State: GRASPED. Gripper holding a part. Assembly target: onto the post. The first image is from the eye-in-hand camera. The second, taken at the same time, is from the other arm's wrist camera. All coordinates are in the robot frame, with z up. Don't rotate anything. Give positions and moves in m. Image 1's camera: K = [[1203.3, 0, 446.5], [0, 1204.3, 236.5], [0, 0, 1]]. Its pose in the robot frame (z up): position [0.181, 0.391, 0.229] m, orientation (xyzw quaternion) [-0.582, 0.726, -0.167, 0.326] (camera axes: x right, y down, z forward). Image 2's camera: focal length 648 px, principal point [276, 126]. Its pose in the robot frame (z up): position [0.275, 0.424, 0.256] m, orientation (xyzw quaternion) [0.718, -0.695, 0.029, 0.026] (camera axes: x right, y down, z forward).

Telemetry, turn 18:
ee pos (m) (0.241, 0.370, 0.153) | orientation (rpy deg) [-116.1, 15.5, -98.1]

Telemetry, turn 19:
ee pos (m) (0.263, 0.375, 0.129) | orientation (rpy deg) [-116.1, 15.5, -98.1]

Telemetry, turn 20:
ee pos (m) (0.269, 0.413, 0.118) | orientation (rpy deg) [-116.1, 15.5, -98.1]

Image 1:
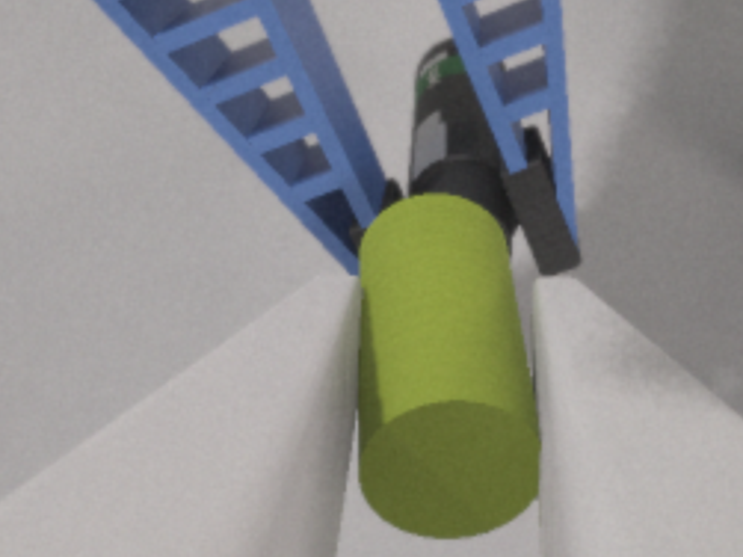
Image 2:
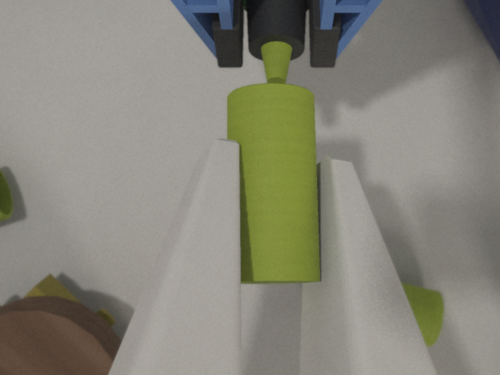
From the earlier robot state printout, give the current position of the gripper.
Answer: (0.269, 0.413, 0.118)
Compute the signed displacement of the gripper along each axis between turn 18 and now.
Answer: (0.028, 0.043, -0.035)
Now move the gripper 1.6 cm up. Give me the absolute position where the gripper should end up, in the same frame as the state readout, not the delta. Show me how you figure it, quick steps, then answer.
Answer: Now at (0.269, 0.413, 0.118)
Move by (0.000, 0.000, 0.016)
x: 0.269 + 0.000 = 0.269
y: 0.413 + 0.000 = 0.413
z: 0.118 + 0.016 = 0.134
Final answer: (0.269, 0.413, 0.134)
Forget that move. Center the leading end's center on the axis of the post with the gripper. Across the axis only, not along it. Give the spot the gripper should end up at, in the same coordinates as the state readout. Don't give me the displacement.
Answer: (0.266, 0.411, 0.110)
